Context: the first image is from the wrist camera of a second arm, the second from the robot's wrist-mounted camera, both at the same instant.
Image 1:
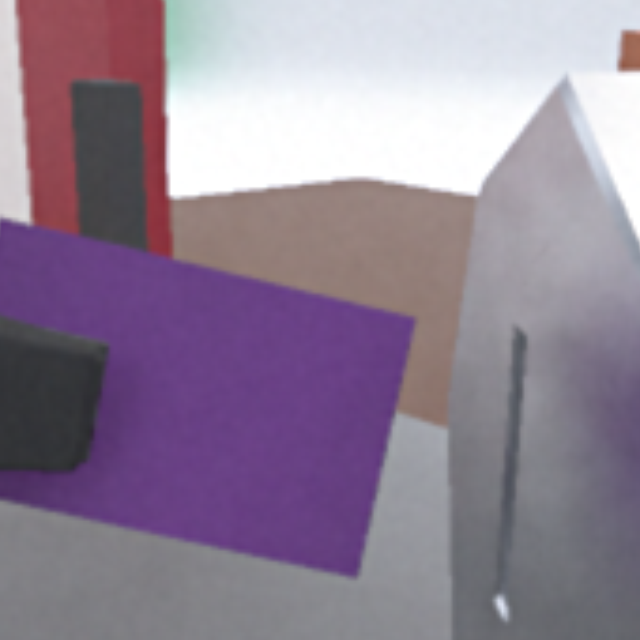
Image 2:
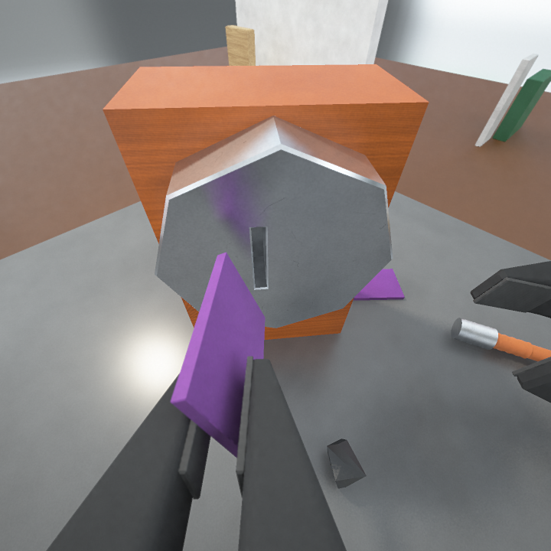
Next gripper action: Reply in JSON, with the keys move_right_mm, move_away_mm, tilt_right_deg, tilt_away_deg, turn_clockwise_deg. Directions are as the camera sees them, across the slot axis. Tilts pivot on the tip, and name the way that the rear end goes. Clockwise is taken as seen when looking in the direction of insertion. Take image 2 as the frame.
{"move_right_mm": 6.4, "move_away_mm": 1.0, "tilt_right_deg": 6, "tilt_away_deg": 13, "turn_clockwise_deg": 22}
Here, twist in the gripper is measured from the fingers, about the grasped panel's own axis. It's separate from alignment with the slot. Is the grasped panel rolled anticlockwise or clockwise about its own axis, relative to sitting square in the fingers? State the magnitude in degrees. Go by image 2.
Anticlockwise, 21.9 degrees
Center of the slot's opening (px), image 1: [509, 476]
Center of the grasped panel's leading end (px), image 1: [385, 448]
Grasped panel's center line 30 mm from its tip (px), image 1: [124, 388]
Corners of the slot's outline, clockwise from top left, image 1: [514, 329], [525, 340], [504, 615], [495, 596]
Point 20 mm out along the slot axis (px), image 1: [329, 479]
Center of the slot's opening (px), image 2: [260, 262]
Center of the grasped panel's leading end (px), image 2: [243, 288]
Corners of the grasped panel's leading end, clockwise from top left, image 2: [217, 254], [226, 251], [265, 317], [257, 319]
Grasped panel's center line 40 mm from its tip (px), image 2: [226, 403]
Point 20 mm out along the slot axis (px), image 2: [264, 306]
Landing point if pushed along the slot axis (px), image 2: [242, 261]
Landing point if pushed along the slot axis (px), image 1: [498, 447]
